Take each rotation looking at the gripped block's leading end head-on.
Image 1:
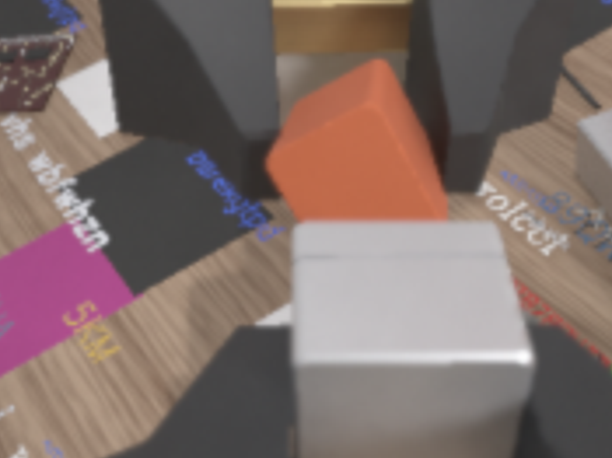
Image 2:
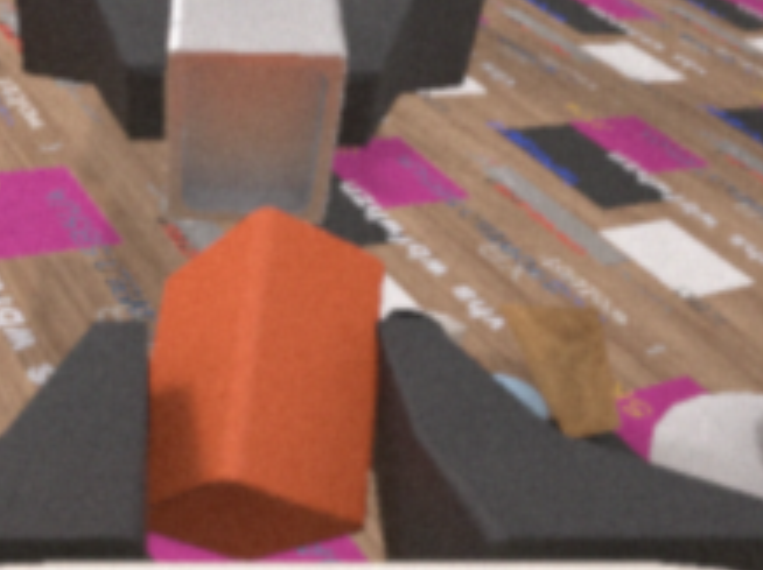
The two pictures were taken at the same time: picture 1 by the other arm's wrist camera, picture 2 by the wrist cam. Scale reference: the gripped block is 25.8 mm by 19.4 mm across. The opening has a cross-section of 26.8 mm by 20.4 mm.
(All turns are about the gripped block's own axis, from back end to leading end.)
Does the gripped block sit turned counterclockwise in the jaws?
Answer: Yes
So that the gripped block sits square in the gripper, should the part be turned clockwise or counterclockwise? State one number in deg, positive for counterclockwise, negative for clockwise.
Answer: -29
